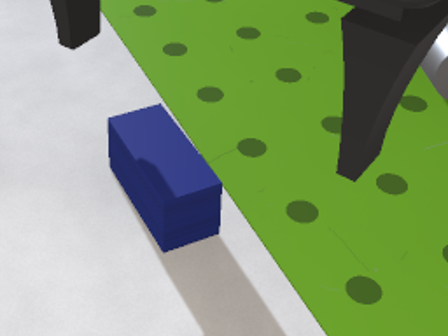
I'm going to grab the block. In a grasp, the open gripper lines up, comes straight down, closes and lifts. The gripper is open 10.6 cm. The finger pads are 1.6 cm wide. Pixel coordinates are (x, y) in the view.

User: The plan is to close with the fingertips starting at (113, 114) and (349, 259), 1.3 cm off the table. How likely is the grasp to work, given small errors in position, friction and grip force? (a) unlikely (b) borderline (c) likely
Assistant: b
